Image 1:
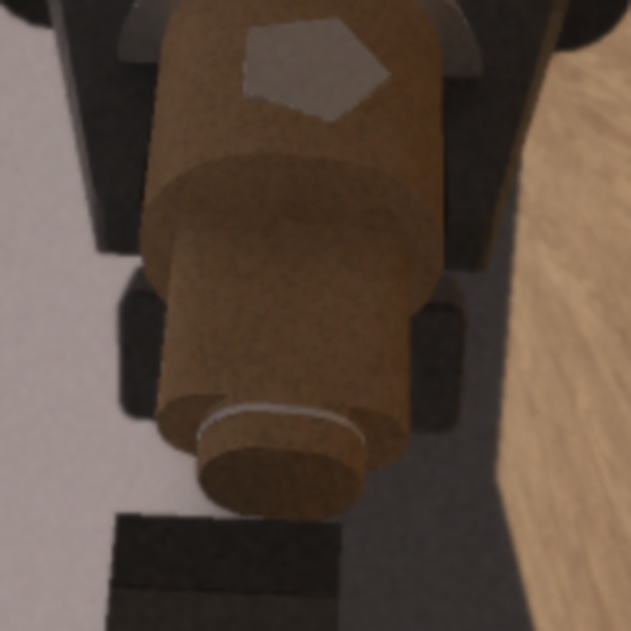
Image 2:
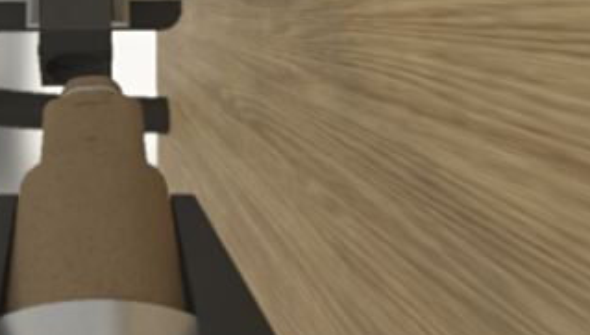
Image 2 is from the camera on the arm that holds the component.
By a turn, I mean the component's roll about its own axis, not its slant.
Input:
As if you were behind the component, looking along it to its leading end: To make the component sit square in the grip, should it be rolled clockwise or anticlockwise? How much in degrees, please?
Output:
4° clockwise

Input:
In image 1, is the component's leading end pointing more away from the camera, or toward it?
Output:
Toward

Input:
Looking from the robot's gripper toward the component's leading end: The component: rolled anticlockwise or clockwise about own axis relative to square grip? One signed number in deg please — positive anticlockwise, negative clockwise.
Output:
4

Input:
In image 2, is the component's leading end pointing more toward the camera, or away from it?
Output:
Away
